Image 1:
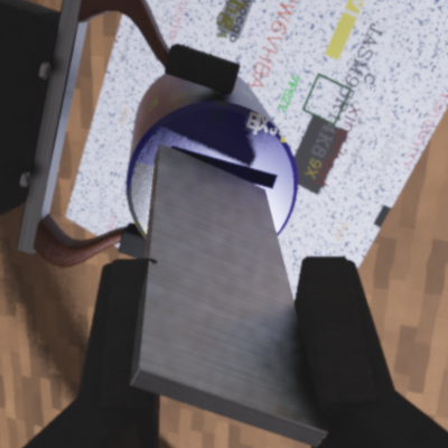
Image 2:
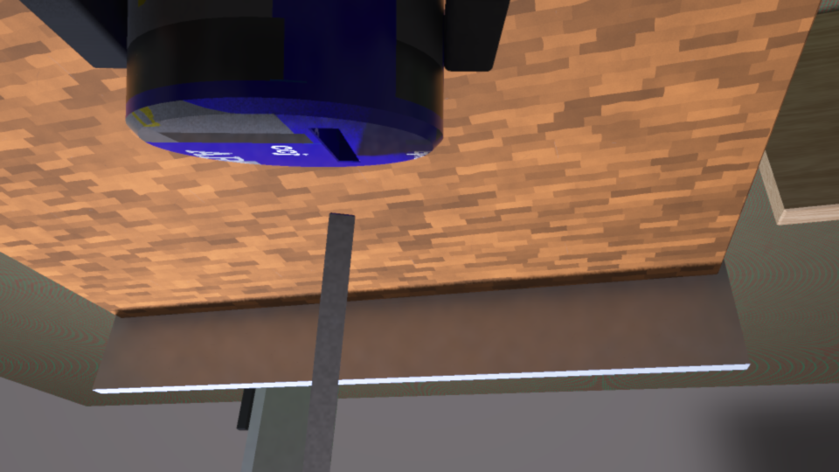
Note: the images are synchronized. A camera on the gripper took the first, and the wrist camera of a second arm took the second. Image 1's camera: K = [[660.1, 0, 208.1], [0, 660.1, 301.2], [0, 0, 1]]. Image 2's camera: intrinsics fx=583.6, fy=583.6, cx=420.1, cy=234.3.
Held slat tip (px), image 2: (340, 219)
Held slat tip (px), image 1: (211, 172)
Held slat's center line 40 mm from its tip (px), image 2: (315, 465)

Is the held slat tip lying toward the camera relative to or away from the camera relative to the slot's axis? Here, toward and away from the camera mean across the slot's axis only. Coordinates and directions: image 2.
Toward
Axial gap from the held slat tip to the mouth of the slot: 12.7 mm

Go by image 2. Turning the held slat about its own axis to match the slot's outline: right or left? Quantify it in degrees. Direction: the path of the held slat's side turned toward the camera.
Left, 8°
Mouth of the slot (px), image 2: (338, 148)

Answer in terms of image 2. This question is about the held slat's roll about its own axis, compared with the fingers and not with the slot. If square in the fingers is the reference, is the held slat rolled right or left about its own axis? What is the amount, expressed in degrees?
Right, 25°
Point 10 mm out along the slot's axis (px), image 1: (226, 178)
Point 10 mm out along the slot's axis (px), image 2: (337, 205)
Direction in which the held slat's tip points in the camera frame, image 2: [0.10, -0.99, 0.04]
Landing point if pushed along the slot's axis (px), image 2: (341, 142)
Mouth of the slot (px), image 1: (223, 167)
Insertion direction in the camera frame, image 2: [0.01, -1.00, 0.03]

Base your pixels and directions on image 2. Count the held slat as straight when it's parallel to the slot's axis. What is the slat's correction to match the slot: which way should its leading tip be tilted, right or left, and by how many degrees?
Left, 5 degrees
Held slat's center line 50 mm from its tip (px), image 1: (219, 261)
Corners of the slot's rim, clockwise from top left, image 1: (171, 146), (277, 175), (272, 188), (168, 159)
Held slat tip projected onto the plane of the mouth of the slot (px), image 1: (208, 159)

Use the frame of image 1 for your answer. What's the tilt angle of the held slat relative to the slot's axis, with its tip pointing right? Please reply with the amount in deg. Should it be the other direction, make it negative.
+3

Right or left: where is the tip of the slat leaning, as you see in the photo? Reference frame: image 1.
right
